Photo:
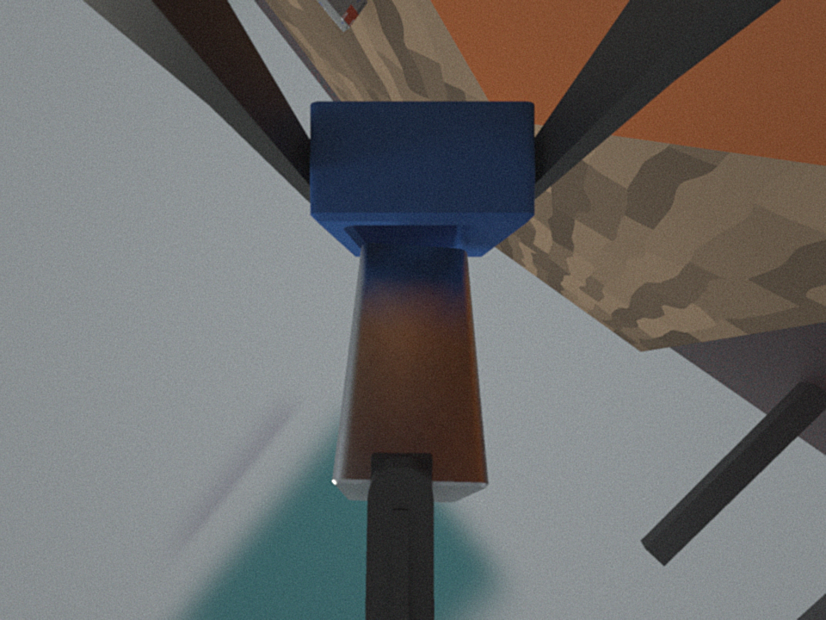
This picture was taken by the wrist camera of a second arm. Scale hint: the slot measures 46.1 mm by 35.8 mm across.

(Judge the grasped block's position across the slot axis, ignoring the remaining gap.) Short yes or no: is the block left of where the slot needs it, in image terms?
Yes

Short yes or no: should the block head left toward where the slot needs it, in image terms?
No

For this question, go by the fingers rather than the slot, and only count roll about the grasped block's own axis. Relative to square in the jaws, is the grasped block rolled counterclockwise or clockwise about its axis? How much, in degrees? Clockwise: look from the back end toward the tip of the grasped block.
clockwise, 4 deg

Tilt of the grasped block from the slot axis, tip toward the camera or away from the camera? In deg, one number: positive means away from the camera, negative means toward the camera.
33

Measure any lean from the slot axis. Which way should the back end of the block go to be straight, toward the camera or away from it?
Away from the camera, by 33°.

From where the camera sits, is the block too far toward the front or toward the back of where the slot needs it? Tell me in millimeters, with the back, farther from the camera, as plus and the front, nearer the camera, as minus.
+9.0 mm

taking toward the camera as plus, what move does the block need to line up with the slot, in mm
+9.0 mm

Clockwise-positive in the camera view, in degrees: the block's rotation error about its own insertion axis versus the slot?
4°
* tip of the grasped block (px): (410, 286)
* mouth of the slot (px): (412, 242)
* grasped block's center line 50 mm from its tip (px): (407, 422)
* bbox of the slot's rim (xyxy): [348, 226, 475, 252]
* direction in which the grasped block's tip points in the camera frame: [0.01, -0.84, 0.54]
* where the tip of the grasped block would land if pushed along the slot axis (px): (410, 246)
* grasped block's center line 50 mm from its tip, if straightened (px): (410, 420)
